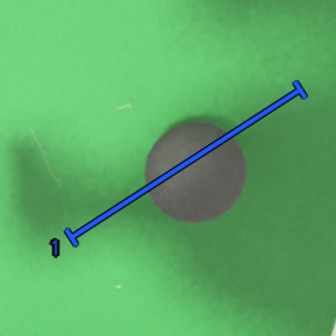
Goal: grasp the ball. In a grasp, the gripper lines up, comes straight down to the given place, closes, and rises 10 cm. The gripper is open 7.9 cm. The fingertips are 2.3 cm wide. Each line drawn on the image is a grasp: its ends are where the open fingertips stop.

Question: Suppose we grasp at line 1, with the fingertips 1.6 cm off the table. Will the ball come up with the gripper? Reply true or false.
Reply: true
